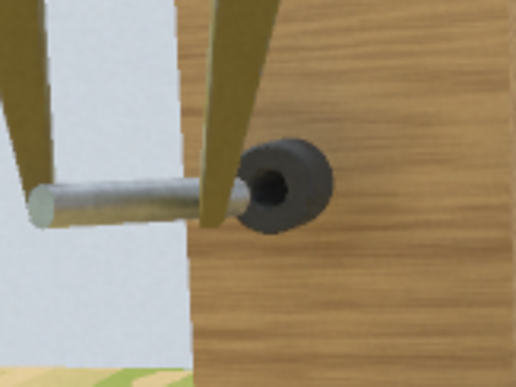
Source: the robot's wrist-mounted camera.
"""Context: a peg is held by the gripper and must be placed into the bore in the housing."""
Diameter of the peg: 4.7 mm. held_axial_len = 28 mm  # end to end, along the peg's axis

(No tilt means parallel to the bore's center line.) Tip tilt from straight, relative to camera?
30° toward the camera.
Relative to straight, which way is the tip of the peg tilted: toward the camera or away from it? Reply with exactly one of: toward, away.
toward
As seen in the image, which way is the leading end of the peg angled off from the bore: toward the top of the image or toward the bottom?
bottom
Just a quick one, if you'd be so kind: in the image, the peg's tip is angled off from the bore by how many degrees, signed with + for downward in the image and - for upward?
+11°
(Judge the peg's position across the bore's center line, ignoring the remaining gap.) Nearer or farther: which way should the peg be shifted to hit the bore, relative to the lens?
Farther
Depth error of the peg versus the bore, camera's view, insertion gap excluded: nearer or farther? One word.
nearer
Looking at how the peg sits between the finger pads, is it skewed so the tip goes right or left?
Right
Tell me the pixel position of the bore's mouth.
[268, 189]
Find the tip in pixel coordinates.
[244, 196]
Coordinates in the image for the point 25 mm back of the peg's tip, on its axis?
[67, 205]
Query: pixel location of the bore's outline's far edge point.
[251, 194]
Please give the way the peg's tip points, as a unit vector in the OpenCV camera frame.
[0.78, -0.11, 0.61]
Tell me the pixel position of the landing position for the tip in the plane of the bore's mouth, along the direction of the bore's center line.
[316, 173]
